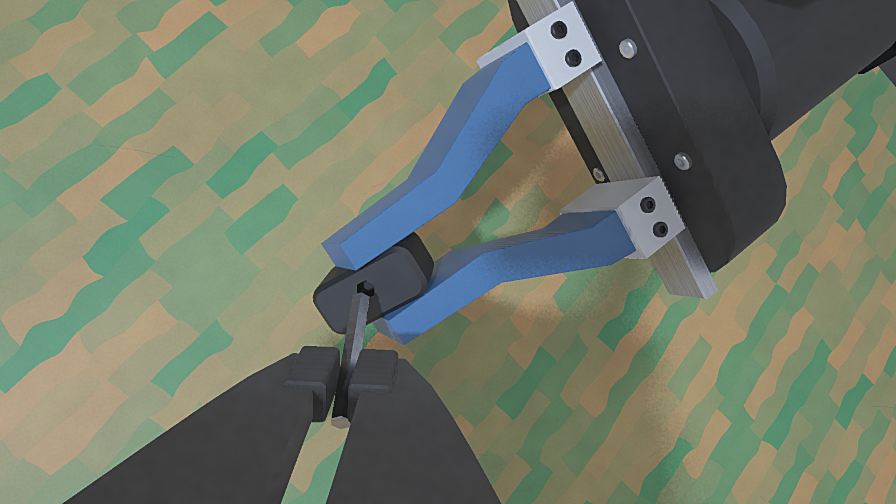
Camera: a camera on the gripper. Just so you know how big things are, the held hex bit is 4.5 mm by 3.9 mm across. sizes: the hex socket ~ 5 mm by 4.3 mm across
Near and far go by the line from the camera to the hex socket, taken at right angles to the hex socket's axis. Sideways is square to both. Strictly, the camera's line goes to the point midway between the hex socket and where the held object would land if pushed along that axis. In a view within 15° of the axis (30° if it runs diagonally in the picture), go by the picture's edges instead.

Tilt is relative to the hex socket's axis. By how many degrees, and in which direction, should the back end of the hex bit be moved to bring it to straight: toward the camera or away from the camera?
20°, toward the camera
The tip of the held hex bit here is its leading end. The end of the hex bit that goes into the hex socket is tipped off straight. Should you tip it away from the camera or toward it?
away
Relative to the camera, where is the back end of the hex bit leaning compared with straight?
Away from the camera
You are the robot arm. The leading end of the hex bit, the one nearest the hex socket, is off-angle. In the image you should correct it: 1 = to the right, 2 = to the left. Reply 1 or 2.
1
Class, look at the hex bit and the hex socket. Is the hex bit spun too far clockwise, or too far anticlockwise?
clockwise
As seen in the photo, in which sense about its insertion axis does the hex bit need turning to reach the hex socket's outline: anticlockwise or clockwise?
anticlockwise
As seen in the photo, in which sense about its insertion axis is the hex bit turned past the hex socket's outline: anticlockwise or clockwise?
clockwise
